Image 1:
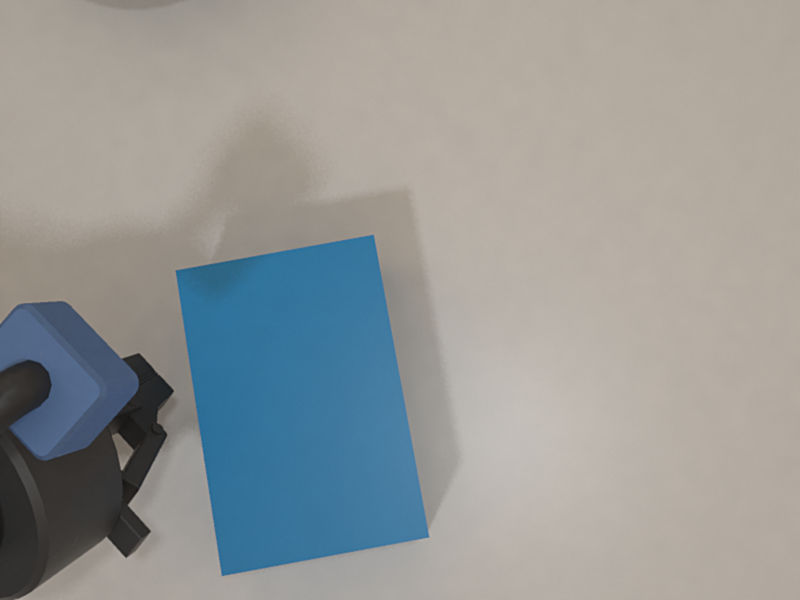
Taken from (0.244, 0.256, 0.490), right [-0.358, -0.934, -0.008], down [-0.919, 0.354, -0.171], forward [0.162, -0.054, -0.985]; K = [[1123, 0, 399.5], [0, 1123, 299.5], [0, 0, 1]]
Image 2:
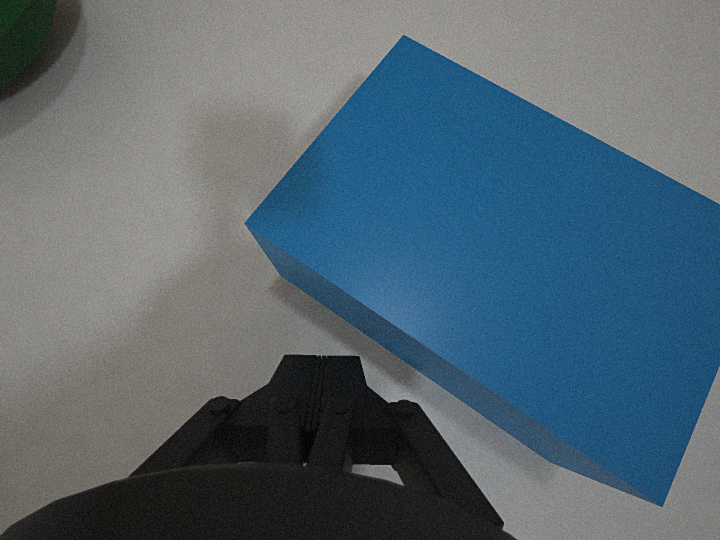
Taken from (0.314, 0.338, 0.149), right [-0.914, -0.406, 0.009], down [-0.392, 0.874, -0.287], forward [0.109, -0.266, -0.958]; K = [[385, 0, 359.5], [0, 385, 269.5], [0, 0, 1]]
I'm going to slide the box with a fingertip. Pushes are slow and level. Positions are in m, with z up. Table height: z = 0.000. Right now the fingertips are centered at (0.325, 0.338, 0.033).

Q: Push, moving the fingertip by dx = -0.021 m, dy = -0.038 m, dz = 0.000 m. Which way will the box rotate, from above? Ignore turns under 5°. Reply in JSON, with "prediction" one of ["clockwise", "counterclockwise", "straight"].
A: {"prediction": "straight"}
